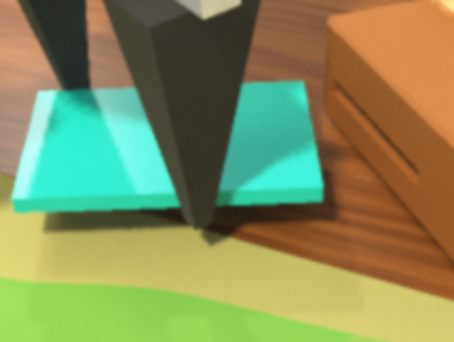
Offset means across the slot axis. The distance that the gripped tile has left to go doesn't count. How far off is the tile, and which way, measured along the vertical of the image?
1.2 mm toward the top

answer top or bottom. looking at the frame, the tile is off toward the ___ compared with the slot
top

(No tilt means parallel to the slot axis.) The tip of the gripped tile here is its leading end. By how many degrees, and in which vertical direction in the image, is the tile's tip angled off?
10° down

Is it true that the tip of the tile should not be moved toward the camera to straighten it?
Yes
